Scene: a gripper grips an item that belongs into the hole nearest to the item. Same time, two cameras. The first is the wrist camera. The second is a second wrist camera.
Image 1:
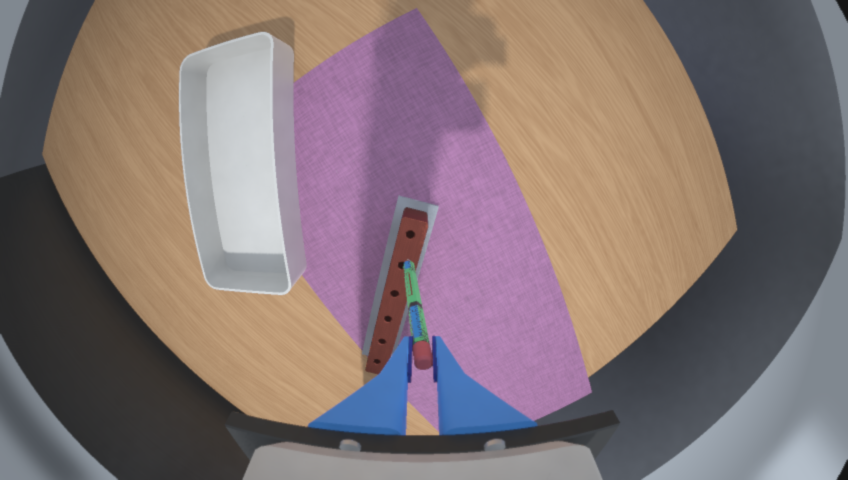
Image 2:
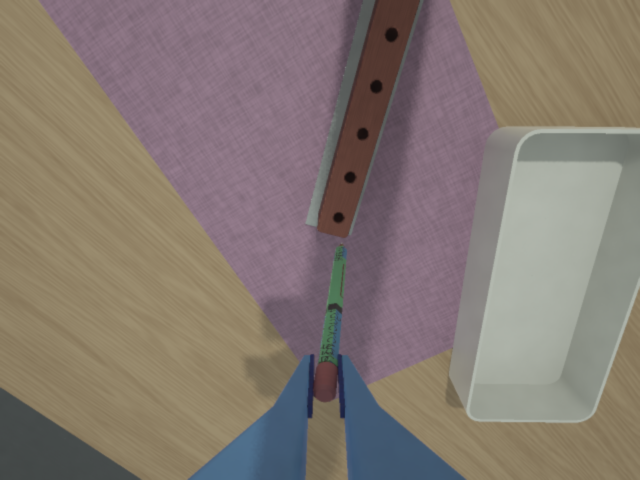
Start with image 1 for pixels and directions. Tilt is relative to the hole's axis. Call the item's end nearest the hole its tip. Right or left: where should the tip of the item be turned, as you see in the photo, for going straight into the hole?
right
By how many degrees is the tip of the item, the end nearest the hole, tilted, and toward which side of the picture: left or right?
5° to the left
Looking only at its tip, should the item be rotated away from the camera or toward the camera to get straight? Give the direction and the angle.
Toward the camera, 4°
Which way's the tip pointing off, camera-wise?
Away from the camera.
